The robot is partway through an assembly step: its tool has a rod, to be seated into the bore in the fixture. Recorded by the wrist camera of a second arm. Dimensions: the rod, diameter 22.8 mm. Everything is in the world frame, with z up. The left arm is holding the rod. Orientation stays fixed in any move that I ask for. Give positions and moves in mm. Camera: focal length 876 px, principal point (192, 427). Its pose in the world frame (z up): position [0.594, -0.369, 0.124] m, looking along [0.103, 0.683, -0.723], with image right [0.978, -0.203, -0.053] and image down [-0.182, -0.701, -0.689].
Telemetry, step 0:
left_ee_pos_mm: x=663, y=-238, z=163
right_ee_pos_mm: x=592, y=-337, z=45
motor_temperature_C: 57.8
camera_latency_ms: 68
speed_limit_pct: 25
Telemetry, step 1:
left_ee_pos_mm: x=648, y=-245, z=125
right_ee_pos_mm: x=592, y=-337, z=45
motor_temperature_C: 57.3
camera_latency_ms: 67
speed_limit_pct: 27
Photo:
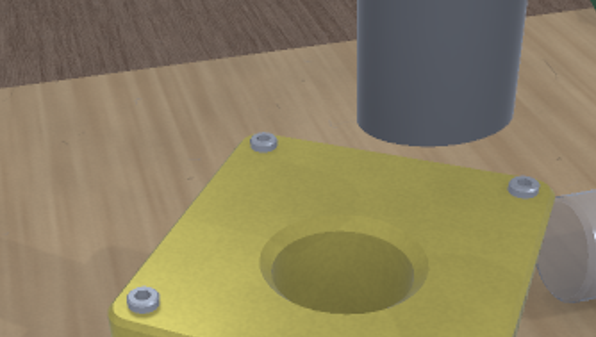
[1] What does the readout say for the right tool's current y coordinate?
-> -337 mm

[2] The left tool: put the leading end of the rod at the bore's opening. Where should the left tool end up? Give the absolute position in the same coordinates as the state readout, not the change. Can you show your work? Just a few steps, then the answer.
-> Now at x=648, y=-245, z=125
Move by x=-14, y=-5, z=-20
x: 648 - 14 = 634
y: -245 - 5 = -250
z: 125 - 20 = 105
Final answer: x=634, y=-250, z=105

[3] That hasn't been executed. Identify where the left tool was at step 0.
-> x=663, y=-238, z=163

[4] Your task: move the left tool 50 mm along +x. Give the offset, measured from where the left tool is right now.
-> x=50, y=0, z=0
